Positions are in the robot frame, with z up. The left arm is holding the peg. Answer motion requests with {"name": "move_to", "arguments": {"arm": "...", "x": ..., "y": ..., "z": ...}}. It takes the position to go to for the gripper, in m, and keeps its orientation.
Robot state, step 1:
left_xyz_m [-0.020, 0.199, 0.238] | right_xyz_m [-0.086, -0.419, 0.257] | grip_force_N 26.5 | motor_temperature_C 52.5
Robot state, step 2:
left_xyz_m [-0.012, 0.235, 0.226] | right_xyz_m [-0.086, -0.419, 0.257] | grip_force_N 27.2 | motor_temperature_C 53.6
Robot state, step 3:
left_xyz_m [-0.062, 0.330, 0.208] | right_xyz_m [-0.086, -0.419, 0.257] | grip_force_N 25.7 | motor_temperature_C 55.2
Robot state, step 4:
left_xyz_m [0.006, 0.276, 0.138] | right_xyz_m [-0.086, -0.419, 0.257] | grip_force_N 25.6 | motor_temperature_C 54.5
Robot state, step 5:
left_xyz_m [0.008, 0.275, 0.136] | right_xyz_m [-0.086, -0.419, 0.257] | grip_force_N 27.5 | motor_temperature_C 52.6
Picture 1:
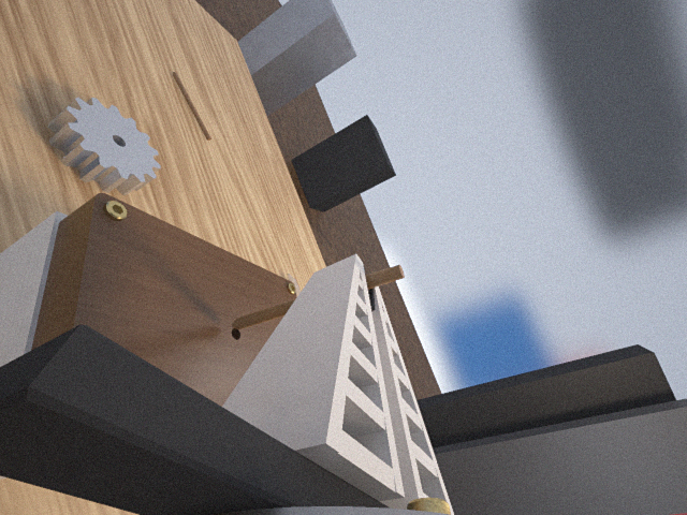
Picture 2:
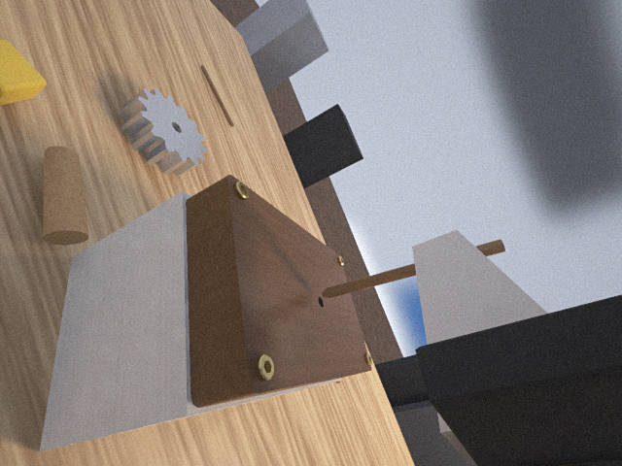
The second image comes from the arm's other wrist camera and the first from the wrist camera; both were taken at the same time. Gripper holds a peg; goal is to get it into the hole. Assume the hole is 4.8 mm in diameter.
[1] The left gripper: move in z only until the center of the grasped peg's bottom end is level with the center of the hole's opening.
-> {"name": "move_to", "arguments": {"arm": "left", "x": 0.008, "y": 0.275, "z": 0.132}}
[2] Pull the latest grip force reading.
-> 27.5 N
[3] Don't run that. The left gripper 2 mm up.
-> {"name": "move_to", "arguments": {"arm": "left", "x": 0.008, "y": 0.275, "z": 0.138}}
